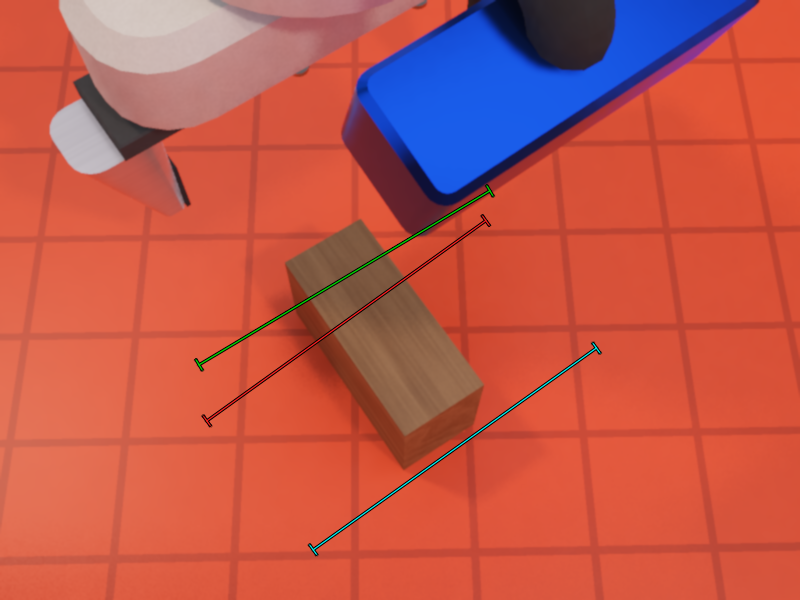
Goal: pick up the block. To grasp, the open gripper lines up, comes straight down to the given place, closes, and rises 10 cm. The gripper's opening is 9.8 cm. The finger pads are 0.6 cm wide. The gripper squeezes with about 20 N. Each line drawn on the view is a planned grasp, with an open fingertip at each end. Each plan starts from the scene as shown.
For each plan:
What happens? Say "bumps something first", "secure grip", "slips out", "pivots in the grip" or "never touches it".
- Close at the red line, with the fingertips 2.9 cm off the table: secure grip
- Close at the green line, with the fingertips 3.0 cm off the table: secure grip
